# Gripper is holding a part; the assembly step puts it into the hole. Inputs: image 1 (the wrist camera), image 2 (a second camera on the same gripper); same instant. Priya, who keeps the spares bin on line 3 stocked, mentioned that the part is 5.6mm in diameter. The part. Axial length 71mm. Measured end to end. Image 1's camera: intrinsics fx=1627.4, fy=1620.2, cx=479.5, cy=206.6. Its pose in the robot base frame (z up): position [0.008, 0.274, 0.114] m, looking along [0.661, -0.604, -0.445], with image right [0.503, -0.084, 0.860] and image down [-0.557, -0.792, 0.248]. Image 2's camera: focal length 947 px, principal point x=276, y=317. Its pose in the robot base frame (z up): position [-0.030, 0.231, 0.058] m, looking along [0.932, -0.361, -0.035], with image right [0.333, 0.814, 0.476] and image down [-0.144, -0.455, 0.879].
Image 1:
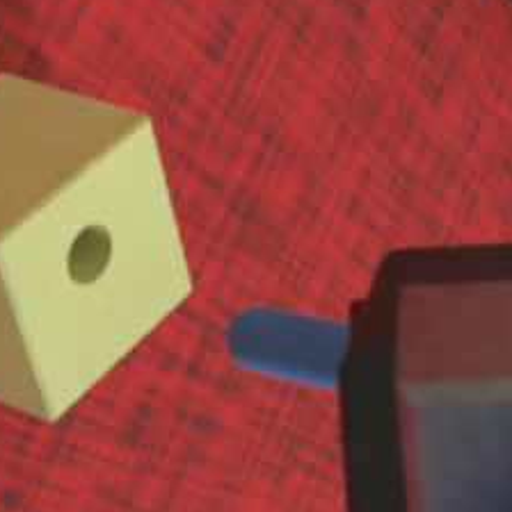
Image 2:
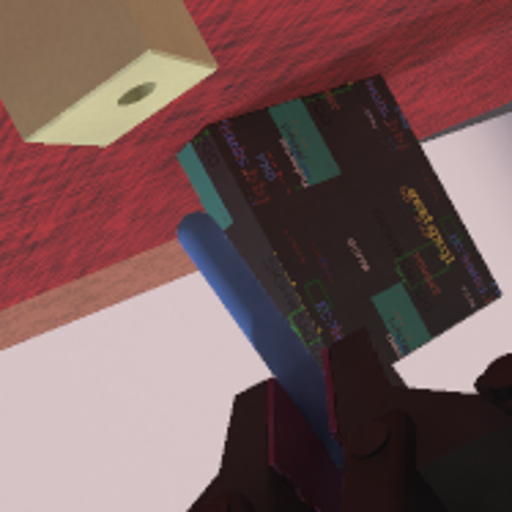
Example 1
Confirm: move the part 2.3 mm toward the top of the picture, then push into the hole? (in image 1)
Not yet. Tilt the part's back end 6° toward the bottom of the picture and 5° to the far side, pivoting on its leading end. Then make that move, and slide it straight in.
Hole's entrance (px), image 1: x=89, y=254
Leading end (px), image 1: x=234, y=332
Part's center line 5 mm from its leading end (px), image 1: x=280, y=343
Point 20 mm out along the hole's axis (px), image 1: x=266, y=315
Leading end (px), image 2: x=186, y=215
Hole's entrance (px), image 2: x=137, y=94
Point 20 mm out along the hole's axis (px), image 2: x=208, y=225
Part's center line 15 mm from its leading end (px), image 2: x=252, y=309
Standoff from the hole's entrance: 17.7 mm
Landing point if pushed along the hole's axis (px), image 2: x=122, y=98
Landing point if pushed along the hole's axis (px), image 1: x=79, y=277
